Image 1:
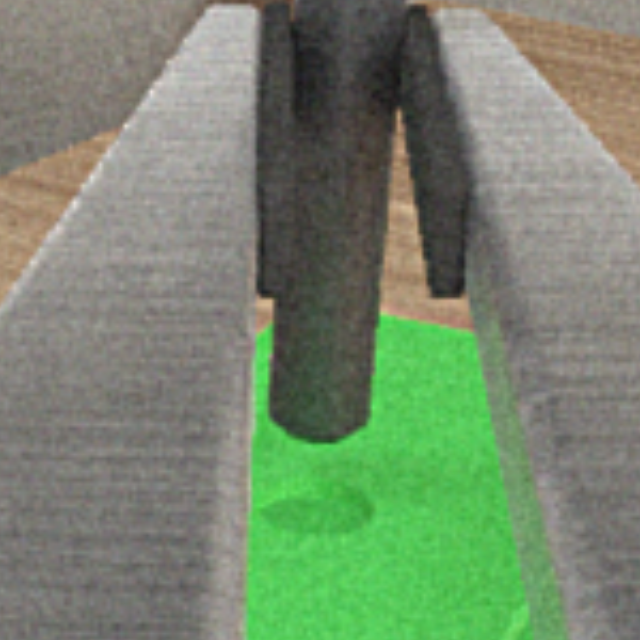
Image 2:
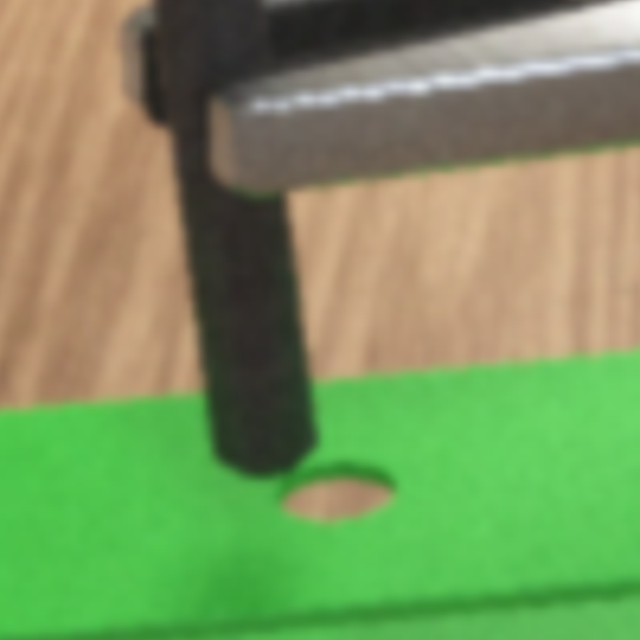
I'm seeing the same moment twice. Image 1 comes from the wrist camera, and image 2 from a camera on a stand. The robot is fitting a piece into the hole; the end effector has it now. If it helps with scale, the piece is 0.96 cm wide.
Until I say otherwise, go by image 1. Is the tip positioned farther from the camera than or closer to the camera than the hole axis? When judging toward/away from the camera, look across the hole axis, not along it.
farther
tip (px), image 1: (316,429)
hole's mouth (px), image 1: (315,506)
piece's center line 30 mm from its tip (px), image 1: (341,119)
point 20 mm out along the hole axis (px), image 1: (329,305)
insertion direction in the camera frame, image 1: [-0.06, 0.97, 0.23]
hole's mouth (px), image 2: (336,490)
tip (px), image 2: (267,462)
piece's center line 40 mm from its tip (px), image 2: (212,39)
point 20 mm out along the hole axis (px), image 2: (315,285)
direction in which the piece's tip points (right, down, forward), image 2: [0.13, 0.95, 0.29]
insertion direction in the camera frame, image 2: [0.11, 0.95, 0.29]
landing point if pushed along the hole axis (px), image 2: (272,510)
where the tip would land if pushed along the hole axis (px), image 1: (313,473)
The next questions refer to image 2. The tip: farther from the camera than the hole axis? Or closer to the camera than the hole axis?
closer
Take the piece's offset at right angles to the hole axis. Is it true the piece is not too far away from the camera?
Yes
